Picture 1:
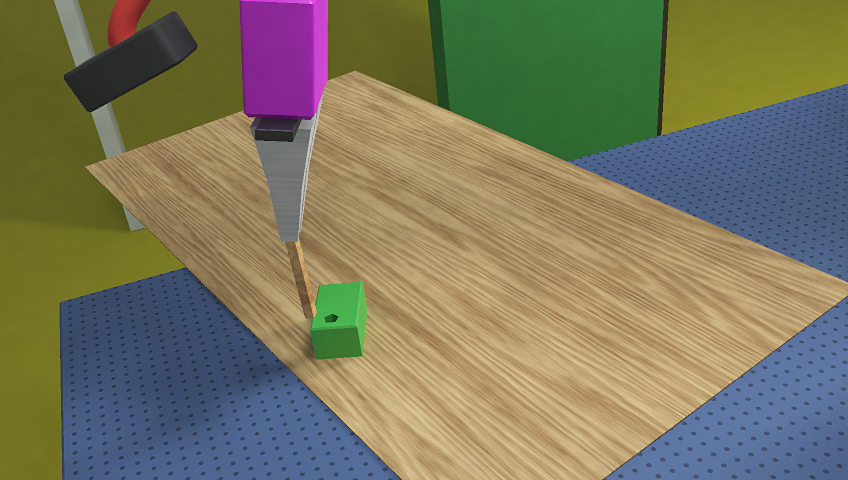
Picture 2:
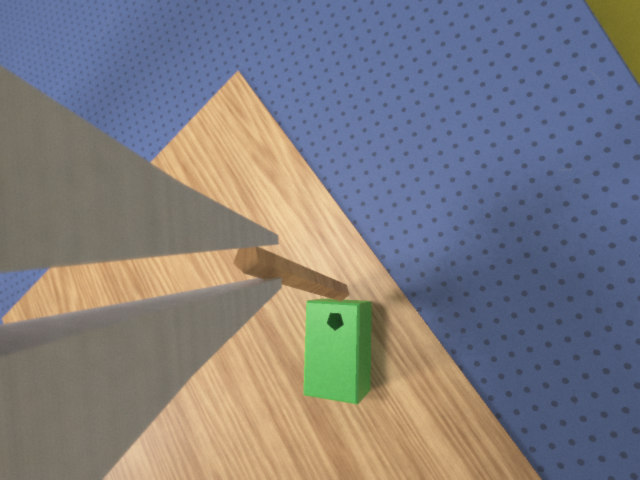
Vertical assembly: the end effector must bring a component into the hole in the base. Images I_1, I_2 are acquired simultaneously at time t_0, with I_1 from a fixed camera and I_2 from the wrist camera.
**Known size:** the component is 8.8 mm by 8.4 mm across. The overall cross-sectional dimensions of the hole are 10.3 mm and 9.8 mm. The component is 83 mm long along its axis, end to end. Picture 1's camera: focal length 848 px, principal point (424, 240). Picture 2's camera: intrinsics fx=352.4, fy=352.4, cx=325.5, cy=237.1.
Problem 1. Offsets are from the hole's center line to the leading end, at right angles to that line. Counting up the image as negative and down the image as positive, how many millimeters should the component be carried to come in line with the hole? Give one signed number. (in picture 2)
+14.0 mm
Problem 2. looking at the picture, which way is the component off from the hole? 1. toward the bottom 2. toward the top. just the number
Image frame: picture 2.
2
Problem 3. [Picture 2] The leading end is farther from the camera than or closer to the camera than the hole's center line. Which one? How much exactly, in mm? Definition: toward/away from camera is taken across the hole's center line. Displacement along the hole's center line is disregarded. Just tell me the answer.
13.3 mm closer
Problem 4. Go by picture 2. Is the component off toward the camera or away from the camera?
toward the camera
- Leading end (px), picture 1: (310, 314)
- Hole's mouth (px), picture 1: (331, 318)
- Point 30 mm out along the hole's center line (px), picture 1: (324, 282)
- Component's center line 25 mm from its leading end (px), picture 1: (303, 286)
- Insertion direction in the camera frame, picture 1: [0.10, 0.84, 0.53]
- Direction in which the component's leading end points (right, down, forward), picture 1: [0.09, 0.75, 0.65]
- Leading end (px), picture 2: (341, 292)
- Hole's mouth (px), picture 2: (335, 321)
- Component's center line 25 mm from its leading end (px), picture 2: (322, 285)
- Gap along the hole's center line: 17.5 mm
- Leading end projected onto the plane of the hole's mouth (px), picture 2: (352, 291)
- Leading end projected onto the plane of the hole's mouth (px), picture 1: (314, 335)
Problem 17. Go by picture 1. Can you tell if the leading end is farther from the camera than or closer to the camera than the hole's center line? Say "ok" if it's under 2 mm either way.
Closer
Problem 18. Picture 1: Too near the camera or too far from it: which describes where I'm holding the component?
Too near the camera.
